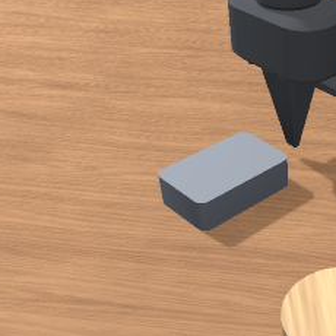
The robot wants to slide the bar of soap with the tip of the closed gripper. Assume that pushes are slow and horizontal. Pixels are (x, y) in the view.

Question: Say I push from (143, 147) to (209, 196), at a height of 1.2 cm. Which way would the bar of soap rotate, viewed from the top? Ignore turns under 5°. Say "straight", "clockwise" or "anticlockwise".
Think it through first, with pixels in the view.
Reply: In the view, it goes mostly right.
The center of mass is at (225, 178).
The push's line passes below the center of mass.
Pushing right, below the center of mass, turns it counterclockwise.
Answer: anticlockwise
